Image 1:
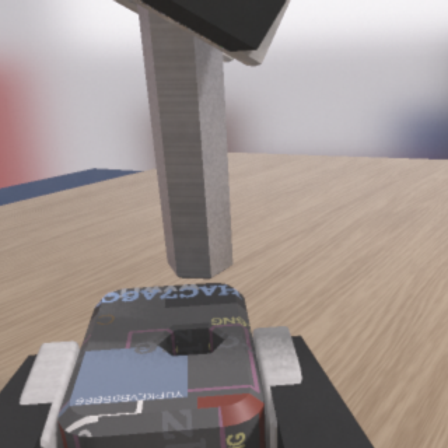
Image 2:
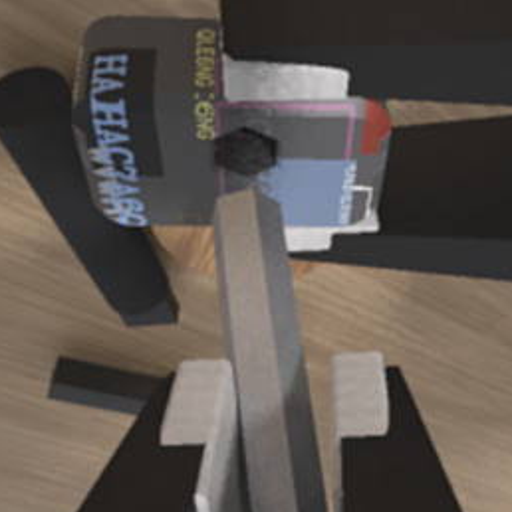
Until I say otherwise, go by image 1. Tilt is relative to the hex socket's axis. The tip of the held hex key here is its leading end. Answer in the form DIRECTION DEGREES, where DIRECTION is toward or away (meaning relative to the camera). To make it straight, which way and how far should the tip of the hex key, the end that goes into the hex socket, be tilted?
toward 5.6
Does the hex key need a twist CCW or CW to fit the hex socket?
It needs a 12.5° twist CCW.
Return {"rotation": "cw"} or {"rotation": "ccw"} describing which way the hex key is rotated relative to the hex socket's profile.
{"rotation": "cw"}
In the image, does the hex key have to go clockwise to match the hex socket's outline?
No.
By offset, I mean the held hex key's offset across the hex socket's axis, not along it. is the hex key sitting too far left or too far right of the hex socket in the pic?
too far right
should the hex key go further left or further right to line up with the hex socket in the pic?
further left
